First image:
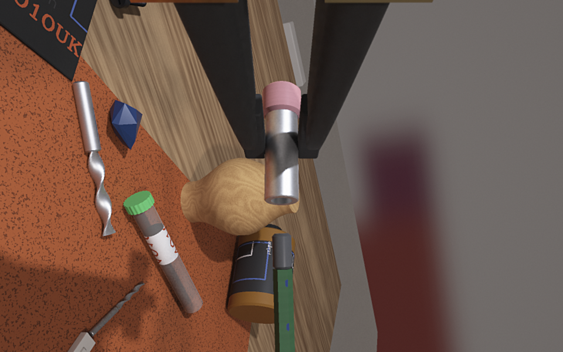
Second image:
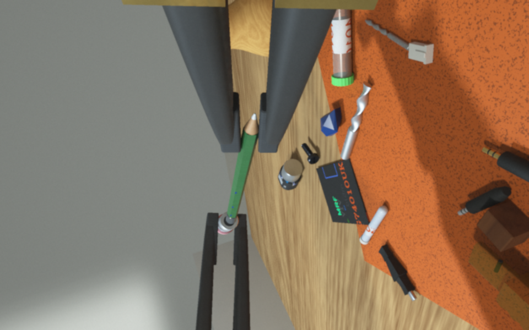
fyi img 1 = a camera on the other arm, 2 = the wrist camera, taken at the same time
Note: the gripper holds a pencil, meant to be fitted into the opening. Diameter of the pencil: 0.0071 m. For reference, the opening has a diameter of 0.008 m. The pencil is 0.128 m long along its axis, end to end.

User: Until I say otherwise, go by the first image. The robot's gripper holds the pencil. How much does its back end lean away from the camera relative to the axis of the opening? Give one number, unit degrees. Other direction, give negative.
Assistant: 14
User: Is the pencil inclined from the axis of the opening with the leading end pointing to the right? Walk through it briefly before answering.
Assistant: Leading end at (281, 233)
30 mm back along its center line: (284, 317)
If it were straight, that would be at (281, 319)
The difference has a component of 2.6 px to the right
At about 2.85 px/mm, that's 2.6 / 2.85 = 0.9 mm
Its back end leans asin(0.9 / 30) = 2° that way, so its leading end points to the left
So: No
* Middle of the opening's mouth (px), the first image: (281, 200)
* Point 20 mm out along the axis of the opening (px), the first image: (281, 254)
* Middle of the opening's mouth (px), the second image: (229, 220)
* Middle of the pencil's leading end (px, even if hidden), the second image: (231, 219)
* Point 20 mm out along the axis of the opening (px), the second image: (232, 218)
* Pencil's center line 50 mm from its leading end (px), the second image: (237, 191)
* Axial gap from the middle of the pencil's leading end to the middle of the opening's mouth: 12.4 mm
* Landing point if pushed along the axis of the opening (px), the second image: (229, 220)
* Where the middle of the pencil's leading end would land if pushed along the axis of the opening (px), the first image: (281, 200)
